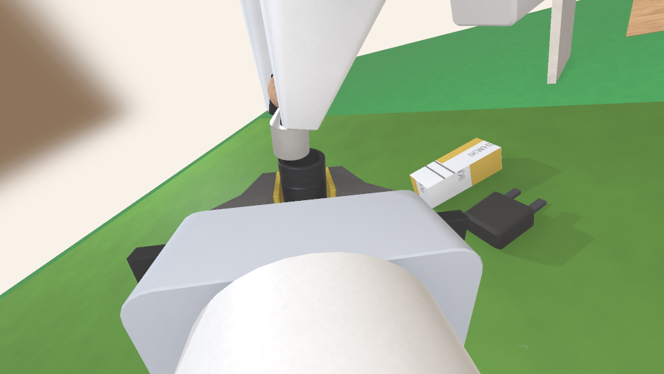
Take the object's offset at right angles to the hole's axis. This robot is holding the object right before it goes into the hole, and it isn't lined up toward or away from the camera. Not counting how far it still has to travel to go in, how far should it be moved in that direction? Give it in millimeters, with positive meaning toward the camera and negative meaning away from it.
+5 mm
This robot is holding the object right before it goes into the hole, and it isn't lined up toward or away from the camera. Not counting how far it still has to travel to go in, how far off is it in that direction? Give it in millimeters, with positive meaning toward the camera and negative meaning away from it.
-5 mm
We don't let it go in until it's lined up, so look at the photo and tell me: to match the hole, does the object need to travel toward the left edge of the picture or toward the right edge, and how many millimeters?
Toward the right edge, 4 mm
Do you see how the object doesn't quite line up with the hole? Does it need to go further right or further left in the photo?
It needs to go further right.
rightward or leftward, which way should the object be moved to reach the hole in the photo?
rightward
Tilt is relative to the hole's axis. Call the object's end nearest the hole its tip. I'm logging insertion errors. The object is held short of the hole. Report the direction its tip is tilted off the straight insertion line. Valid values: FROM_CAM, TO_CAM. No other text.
FROM_CAM
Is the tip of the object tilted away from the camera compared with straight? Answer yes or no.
yes
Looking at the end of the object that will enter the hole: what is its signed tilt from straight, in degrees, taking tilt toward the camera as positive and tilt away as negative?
-5°
